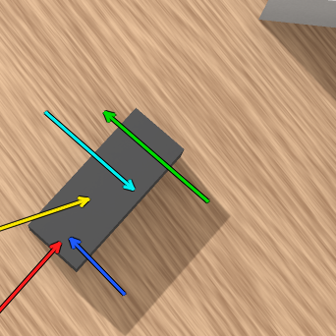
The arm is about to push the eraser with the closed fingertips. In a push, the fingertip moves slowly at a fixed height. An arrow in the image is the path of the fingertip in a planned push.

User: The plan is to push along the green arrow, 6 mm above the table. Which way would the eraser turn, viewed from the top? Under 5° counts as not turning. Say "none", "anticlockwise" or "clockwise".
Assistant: anticlockwise
